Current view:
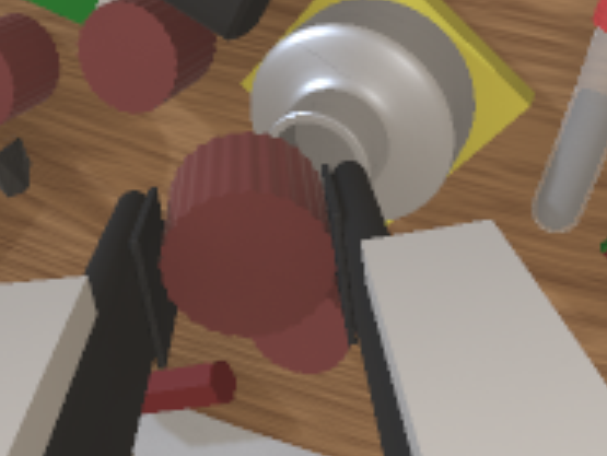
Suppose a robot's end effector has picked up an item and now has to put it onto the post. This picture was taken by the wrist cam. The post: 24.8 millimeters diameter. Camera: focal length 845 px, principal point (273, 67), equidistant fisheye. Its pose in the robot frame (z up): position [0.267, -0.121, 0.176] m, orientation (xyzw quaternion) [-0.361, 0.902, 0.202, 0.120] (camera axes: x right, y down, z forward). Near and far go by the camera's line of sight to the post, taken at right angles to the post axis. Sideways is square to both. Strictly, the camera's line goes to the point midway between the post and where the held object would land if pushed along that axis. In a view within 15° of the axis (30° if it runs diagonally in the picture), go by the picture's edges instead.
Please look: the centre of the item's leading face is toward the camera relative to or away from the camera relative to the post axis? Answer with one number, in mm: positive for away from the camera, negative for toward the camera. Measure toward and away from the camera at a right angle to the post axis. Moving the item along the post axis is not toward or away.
-0.2
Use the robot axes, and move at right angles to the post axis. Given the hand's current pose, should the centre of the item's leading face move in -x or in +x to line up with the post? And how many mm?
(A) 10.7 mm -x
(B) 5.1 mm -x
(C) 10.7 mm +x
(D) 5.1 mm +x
B
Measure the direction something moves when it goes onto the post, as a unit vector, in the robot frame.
[0.00, -0.13, -0.99]
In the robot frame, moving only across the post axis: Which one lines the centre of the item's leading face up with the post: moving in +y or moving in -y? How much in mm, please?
-y, 0.1 mm
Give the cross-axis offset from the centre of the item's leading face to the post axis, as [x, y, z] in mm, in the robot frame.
[-5.1, -0.1, 0.0]
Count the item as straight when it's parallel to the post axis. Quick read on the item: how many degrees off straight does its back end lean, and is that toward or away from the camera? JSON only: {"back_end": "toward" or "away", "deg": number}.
{"back_end": "toward", "deg": 20}
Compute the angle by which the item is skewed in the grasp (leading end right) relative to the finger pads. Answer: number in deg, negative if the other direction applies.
0
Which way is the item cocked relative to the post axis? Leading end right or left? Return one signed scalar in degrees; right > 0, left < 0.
-20
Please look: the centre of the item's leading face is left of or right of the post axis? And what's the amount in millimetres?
Left, 5.1 mm
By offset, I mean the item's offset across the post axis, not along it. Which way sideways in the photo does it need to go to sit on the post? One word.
right
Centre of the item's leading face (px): (246, 201)
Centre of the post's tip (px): (314, 165)
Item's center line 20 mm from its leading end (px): (247, 258)
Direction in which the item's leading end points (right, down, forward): [-0.04, -0.34, 0.94]
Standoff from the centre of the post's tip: 23.2 mm
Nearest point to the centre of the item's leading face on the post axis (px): (266, 220)
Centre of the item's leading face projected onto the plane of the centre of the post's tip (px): (297, 149)
